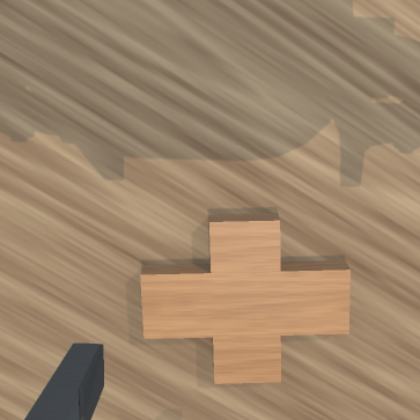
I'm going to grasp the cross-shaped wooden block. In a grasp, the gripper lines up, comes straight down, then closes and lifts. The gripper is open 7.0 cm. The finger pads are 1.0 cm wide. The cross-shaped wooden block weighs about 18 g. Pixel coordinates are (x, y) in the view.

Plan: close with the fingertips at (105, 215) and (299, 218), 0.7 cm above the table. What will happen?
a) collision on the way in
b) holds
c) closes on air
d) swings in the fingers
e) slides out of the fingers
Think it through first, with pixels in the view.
Way in: clear.
The fingers overlap it by 0.3 cm from their tips.
They meet a corner or a slope.
That's too steep for friction to hold.
Answer: e
